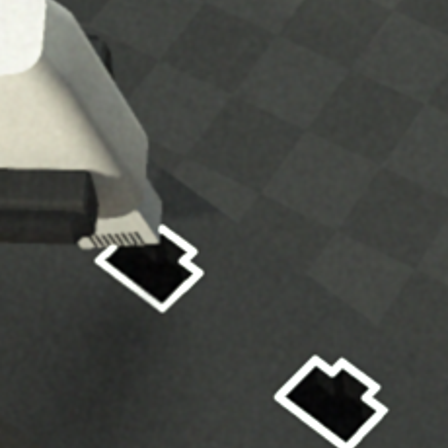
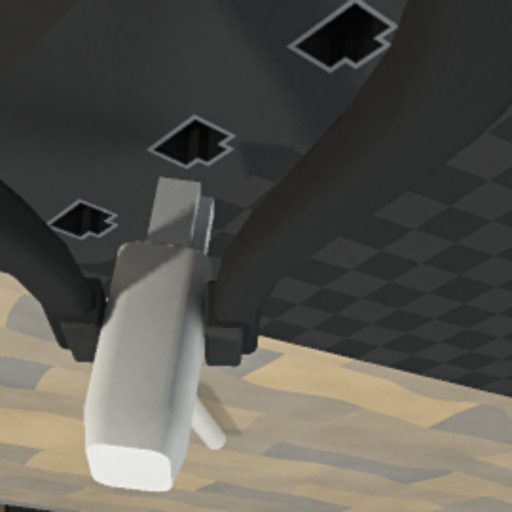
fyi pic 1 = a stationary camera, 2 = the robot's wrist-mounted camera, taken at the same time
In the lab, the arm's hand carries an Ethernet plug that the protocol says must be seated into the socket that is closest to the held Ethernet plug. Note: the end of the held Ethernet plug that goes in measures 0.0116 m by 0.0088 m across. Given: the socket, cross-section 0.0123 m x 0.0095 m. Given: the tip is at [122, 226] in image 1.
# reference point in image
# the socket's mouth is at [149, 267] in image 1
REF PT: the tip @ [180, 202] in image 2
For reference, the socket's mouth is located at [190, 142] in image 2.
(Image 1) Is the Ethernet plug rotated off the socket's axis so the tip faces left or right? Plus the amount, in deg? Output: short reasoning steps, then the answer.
Tip at [122, 226]
30 mm back along its center line: [46, 118]
If it were straight, that would be at [89, 97]
The difference has a component of 46.8 px left
At about 7.77 px/mm, that's 46.8 / 7.77 = 6.0 mm
Its back end leans asin(6.0 / 30) = 12° that way, so its tip points right
Final answer: Right, 12 deg
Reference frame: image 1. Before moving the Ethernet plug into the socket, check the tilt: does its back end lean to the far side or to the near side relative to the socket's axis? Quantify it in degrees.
Near side, 3 deg
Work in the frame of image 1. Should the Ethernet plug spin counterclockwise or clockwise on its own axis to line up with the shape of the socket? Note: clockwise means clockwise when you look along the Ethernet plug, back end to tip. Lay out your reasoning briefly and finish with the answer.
Across its tip, its midline runs from [84, 228] to [161, 223]
Matched to the socket, that would run from [94, 206] to [151, 246]
So it's rolled about 39° counterclockwise
Final answer: Clockwise
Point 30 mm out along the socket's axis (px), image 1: [120, 148]
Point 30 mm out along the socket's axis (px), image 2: [183, 303]
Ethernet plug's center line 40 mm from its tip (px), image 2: [140, 411]
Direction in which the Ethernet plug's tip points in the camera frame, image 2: [0.12, -0.90, 0.42]
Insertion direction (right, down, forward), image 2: [0.02, -0.97, 0.25]
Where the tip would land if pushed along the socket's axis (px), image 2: [183, 135]
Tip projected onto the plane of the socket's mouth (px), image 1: [134, 272]
